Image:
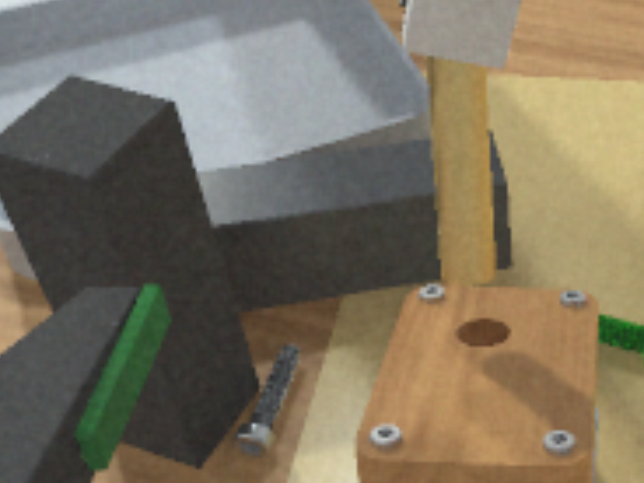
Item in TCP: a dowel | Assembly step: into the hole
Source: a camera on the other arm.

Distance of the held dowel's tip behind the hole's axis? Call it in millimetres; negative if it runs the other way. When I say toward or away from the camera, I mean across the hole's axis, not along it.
-0.7

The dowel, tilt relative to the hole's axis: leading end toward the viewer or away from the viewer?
toward
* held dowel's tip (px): (468, 275)
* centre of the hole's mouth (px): (483, 332)
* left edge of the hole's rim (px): (455, 333)
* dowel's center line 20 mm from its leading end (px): (462, 178)
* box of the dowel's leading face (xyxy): [441, 264, 495, 286]
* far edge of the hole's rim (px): (482, 318)
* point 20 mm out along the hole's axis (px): (480, 243)
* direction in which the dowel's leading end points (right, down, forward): [0.01, 0.93, 0.38]

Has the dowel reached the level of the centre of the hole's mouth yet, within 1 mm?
no
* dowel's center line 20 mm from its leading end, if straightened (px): (465, 181)
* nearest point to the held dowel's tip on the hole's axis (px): (481, 273)
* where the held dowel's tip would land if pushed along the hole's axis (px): (470, 335)
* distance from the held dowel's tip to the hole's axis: 2.6 mm
